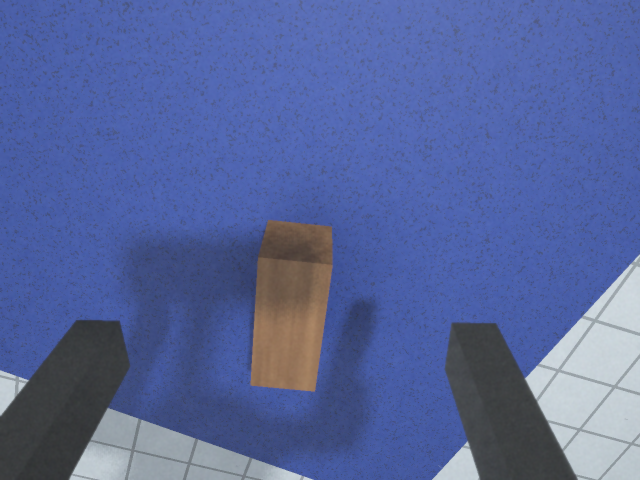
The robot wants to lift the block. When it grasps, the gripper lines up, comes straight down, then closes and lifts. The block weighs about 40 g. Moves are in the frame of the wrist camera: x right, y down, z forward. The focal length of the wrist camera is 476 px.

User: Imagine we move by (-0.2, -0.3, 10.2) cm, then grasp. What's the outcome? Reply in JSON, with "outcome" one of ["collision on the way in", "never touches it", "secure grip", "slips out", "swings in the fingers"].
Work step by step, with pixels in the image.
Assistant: Open fingertips: (210, 287) and (382, 288)
Their height above the table: 0.8 cm
Way in: clear.
The fingers overlap it by 2.8 cm from their tips.
Width at the pads: 3.0 cm
Once gripped, the pads press on it about 5° from head-on.
Weight: about 40 g
Center of mass: (291, 305), 0.3 cm horizontally from the middle of where it's gripped
The pads can hold that.
Answer: {"outcome": "secure grip"}

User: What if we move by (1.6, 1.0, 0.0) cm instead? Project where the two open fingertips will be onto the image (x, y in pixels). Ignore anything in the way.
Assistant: (191, 380) and (512, 382)

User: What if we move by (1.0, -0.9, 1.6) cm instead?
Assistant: (184, 299) and (467, 301)

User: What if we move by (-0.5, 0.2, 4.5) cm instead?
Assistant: (166, 318) and (398, 319)

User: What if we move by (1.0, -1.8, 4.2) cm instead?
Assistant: (207, 261) and (444, 263)

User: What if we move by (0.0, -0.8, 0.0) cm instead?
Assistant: (126, 309) and (446, 311)
